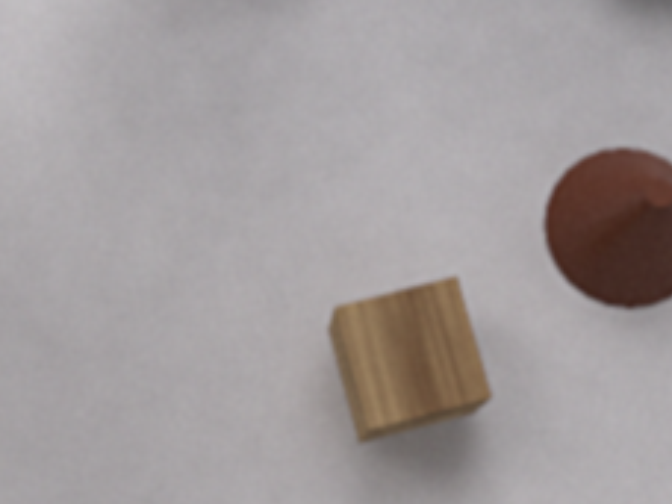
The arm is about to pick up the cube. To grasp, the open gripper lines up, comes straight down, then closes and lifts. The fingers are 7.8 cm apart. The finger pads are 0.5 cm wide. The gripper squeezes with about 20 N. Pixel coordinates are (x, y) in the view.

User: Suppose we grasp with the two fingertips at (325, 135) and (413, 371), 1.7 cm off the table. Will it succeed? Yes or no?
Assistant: No
